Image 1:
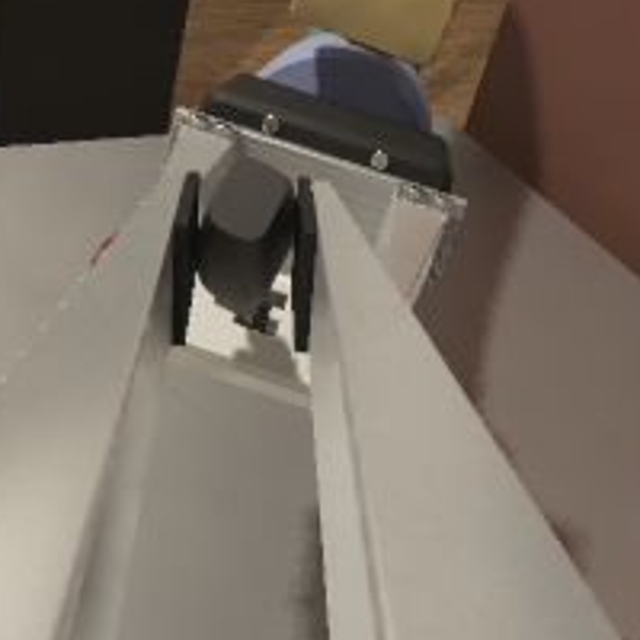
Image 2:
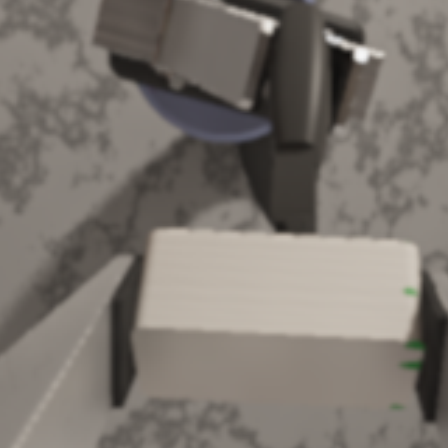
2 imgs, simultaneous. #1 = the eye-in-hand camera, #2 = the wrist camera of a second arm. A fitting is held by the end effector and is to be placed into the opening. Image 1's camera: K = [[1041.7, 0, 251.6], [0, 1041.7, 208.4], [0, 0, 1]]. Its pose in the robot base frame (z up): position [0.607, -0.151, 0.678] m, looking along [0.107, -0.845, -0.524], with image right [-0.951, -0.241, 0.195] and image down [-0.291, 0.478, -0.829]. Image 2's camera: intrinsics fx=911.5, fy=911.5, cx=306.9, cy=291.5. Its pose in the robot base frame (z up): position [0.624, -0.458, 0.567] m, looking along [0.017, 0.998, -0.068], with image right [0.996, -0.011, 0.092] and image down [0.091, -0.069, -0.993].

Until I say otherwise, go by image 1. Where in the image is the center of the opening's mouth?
[261, 309]
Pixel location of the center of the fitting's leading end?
[243, 295]
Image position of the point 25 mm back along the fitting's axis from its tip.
[244, 261]
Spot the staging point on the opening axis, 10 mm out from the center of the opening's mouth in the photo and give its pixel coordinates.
[262, 298]
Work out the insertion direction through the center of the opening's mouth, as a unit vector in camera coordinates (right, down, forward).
[-0.02, 0.29, 0.96]
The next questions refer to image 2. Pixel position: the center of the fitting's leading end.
[294, 226]
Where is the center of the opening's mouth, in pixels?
[271, 259]
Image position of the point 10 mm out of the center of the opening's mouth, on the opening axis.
[274, 215]
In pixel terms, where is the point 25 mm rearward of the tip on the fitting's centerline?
[298, 128]
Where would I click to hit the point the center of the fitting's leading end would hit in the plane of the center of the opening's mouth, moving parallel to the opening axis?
[293, 261]
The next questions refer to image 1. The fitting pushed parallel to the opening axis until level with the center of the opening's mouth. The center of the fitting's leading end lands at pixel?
[242, 304]
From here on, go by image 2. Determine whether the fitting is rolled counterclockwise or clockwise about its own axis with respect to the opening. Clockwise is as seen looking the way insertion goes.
Clockwise
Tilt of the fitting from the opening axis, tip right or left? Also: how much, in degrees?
0°
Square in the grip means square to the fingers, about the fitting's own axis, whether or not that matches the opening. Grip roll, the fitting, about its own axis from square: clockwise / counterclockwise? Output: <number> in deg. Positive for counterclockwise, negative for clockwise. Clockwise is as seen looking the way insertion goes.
-23
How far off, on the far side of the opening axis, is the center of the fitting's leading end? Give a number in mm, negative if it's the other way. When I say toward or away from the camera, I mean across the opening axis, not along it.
+0.2
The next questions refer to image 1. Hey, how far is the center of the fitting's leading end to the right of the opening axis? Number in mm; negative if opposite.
-3.4
